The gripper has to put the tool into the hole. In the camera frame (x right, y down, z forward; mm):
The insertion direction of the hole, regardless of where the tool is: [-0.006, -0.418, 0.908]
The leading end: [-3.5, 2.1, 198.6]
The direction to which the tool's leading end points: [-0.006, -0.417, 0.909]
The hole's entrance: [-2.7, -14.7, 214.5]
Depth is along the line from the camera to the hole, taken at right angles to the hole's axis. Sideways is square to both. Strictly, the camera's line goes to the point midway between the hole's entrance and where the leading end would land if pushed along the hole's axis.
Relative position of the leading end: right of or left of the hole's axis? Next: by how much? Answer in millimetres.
Left, 0.7 mm
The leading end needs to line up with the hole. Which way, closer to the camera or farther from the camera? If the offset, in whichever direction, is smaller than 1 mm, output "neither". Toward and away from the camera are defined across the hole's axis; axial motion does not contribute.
Closer
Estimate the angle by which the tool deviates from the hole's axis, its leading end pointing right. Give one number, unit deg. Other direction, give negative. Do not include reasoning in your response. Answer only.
0
